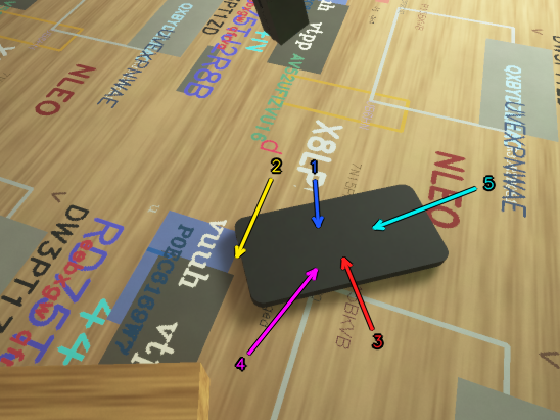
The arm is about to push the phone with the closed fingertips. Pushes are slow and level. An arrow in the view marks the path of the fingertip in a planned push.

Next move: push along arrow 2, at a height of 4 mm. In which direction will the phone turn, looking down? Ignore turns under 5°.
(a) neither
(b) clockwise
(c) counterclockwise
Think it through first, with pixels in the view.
The push goes from (270, 179) to (237, 256).
In the view, it goes mostly down.
The center of mass is at (337, 241).
The push's line passes left of the center of mass.
Pushing down, left of the center of mass, turns it counterclockwise.
Answer: c
